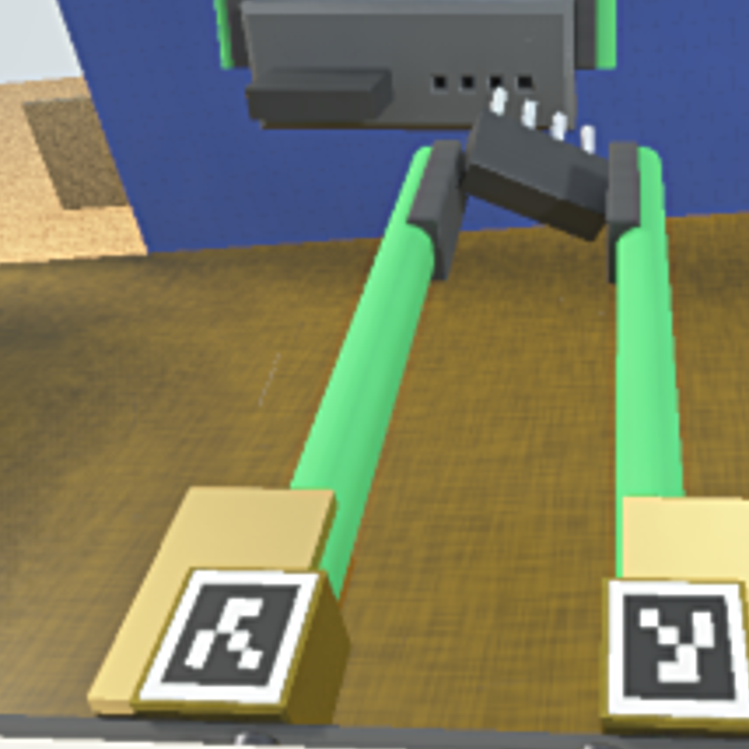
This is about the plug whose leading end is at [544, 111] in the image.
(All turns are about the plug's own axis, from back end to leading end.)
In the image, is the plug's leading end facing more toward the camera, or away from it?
away
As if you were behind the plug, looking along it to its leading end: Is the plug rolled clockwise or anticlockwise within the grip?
clockwise
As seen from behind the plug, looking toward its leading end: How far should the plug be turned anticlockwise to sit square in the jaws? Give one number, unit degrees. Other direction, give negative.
27
